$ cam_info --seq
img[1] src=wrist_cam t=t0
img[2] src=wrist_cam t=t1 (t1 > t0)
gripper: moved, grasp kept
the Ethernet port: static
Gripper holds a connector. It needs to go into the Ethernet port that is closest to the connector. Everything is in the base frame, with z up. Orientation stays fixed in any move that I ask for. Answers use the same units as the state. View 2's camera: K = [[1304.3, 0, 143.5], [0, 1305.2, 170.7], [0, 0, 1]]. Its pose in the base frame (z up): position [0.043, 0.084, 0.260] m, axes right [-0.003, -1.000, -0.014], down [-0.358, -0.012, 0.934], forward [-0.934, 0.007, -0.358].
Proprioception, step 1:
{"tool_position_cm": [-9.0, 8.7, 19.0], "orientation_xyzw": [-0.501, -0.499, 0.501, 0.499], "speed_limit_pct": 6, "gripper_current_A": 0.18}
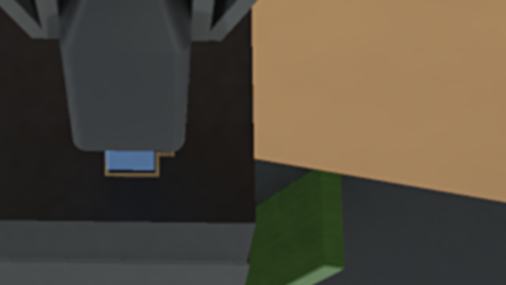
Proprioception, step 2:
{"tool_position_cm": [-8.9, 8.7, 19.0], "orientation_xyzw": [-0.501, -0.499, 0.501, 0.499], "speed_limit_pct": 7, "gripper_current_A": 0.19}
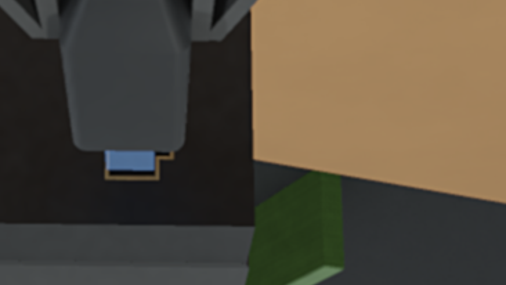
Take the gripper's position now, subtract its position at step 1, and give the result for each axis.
[0.1, 0.0, 0.0]
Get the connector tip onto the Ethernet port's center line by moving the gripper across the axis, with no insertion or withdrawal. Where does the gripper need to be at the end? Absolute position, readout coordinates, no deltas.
[-8.9, 8.7, 18.6]
